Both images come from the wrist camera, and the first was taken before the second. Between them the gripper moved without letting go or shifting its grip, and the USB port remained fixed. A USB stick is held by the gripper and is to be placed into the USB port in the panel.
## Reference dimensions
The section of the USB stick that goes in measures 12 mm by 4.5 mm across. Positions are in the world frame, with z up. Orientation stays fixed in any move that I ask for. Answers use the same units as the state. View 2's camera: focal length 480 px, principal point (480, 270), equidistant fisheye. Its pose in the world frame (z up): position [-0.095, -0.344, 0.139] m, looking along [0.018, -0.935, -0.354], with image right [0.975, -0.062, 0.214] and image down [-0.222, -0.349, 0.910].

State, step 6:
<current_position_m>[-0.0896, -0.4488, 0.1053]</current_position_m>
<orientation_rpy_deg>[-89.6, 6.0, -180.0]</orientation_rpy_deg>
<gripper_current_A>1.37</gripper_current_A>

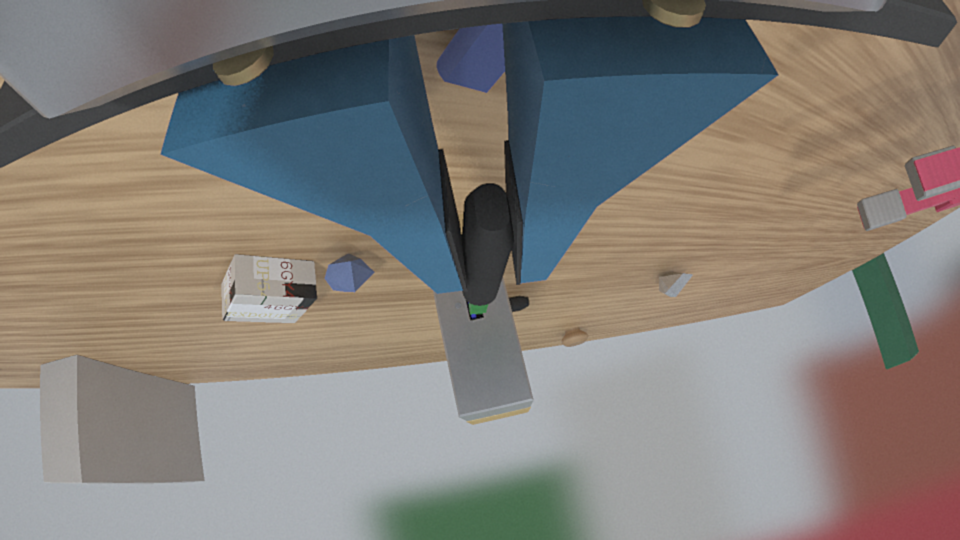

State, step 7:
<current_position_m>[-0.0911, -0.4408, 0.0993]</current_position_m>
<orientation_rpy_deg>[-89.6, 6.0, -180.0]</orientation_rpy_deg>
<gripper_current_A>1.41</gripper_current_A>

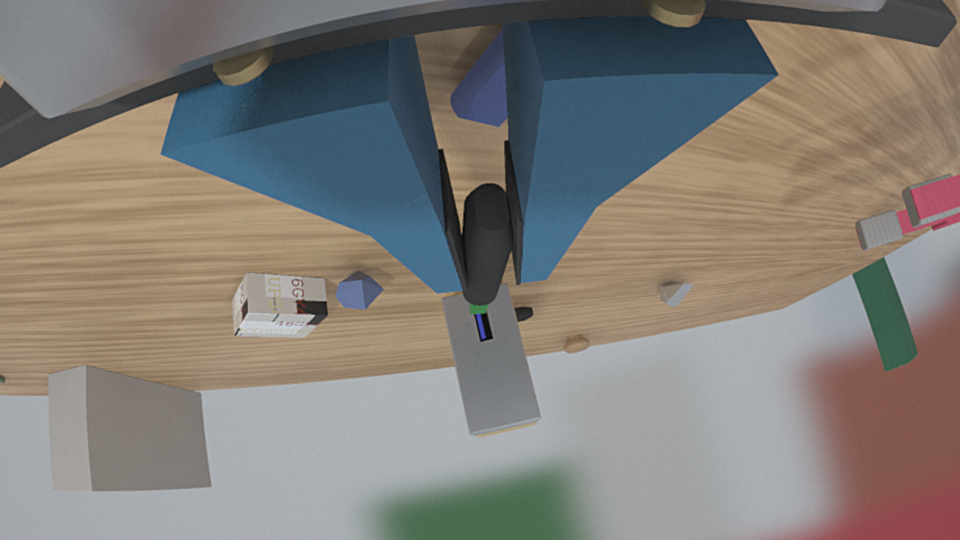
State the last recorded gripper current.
1.41 A

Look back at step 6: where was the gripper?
[-0.0896, -0.4488, 0.1053]

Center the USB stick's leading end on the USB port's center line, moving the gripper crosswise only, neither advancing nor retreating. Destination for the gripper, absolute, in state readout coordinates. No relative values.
[-0.0911, -0.4408, 0.0992]

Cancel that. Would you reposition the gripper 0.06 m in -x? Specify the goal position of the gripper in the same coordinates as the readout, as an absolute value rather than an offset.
[-0.1511, -0.4408, 0.0993]
